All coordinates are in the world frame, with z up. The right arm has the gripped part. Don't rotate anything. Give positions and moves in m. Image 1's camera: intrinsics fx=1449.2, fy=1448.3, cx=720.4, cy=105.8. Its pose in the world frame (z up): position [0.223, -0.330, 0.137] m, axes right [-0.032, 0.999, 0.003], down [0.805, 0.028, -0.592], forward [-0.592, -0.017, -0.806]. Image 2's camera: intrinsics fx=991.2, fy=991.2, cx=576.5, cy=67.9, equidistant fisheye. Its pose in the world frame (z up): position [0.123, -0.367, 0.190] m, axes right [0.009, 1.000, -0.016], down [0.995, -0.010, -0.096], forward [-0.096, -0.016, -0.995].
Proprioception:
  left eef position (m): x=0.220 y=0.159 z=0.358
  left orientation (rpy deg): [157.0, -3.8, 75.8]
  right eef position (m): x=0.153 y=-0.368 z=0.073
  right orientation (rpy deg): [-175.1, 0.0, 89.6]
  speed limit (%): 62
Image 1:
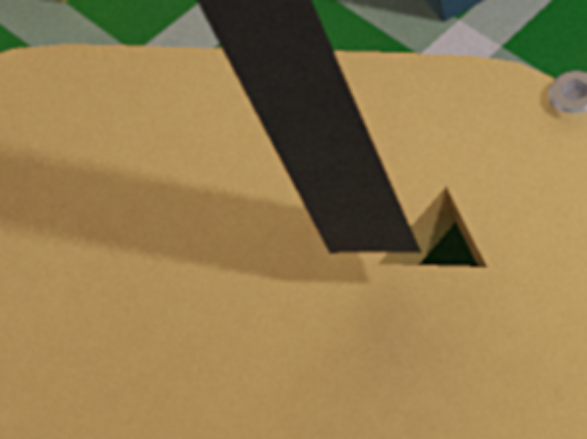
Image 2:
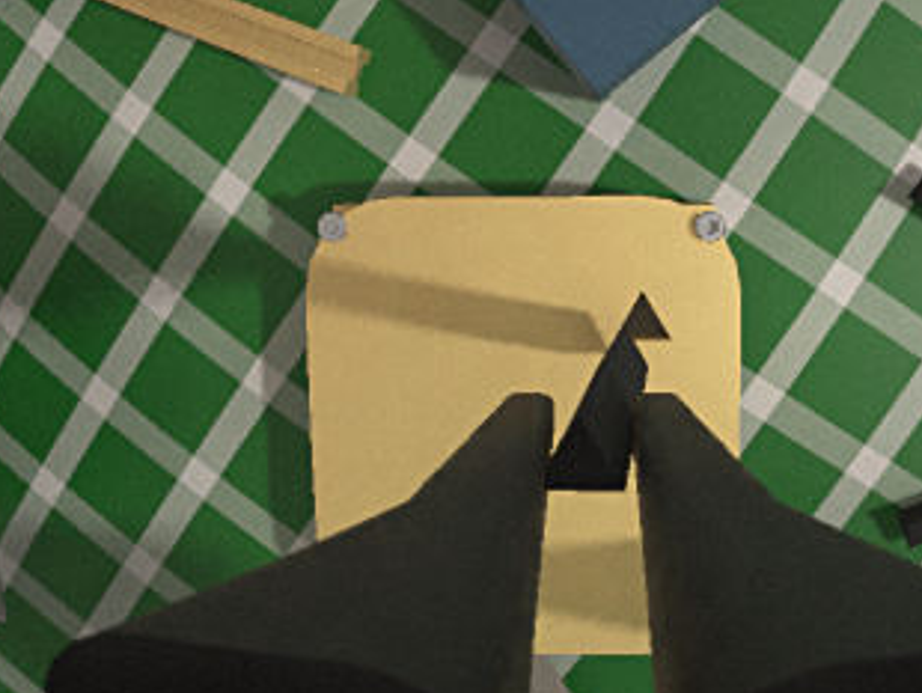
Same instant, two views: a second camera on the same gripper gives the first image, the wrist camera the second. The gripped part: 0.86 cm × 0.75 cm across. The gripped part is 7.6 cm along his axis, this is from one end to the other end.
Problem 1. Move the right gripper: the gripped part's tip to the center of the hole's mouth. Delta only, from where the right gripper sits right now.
x=-0.004 y=0.004 z=-0.007

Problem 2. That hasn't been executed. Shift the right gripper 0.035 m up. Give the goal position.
x=0.153 y=-0.368 z=0.108
